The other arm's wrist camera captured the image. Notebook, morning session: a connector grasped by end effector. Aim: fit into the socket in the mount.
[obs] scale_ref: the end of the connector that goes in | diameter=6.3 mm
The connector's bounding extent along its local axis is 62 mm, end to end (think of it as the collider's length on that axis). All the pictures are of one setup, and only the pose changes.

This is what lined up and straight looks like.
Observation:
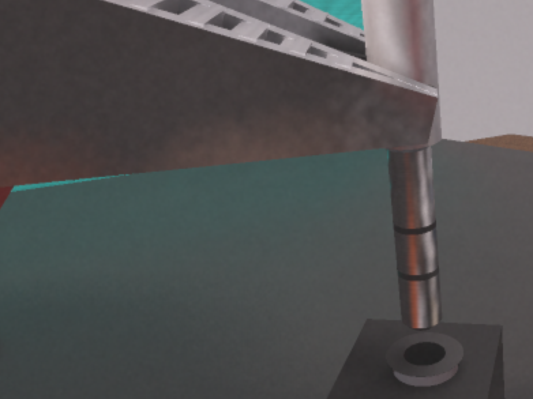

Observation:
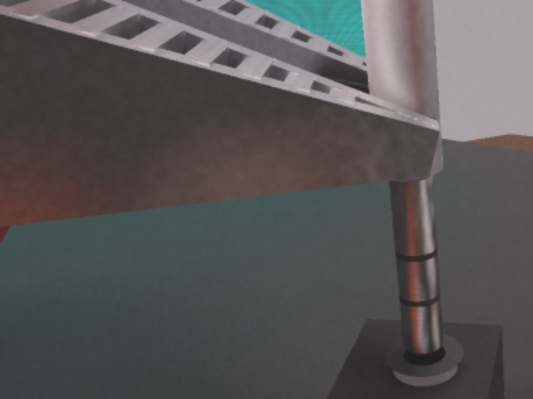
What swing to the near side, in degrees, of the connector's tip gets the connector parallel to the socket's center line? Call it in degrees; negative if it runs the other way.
0

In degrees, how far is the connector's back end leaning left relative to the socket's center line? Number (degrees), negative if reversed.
0
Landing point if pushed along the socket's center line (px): [424, 354]

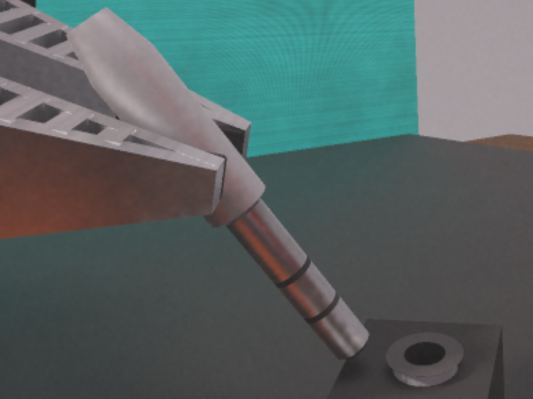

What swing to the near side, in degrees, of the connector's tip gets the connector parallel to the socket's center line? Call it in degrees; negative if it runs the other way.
1

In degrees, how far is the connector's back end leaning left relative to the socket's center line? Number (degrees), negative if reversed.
29
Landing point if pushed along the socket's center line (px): [356, 354]

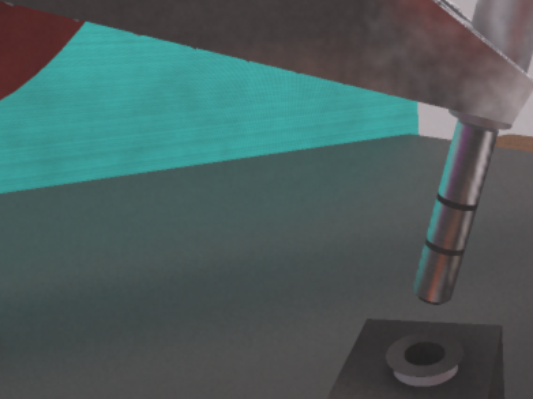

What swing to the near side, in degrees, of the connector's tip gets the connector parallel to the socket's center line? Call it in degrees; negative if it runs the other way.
-2

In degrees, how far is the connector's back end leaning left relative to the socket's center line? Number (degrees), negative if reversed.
-18
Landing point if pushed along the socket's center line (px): [433, 342]

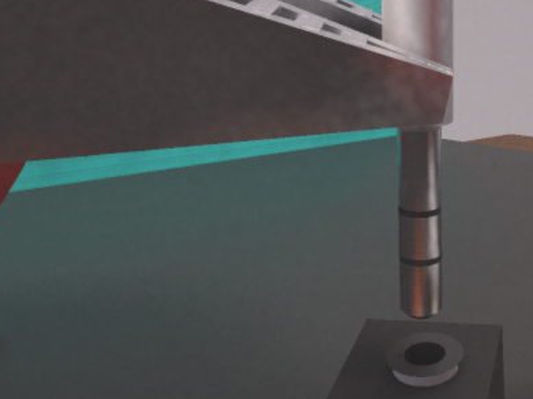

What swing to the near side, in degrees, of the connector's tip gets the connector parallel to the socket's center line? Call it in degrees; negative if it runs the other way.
-2

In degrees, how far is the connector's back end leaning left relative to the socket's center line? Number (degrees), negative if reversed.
-3
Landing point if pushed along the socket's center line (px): [424, 360]

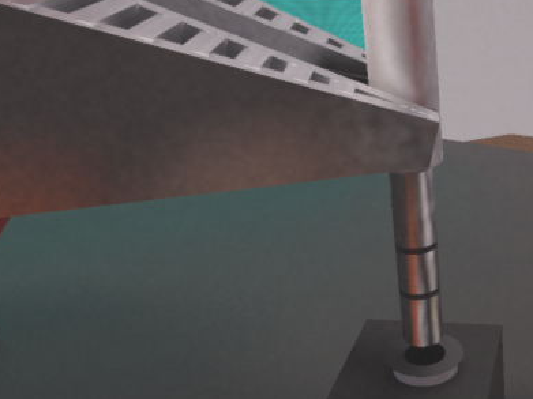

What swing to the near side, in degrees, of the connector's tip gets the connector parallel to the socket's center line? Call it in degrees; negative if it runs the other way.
0

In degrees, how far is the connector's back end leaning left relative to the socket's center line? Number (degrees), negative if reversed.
0
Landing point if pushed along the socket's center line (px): [424, 353]

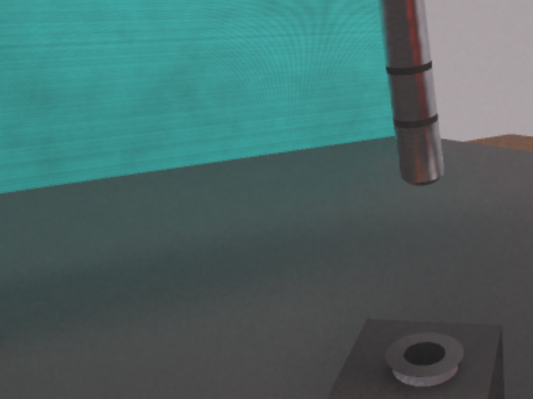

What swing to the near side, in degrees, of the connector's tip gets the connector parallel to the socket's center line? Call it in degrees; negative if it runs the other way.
1

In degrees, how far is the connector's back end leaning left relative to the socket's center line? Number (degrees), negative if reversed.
3
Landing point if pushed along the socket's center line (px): [435, 353]
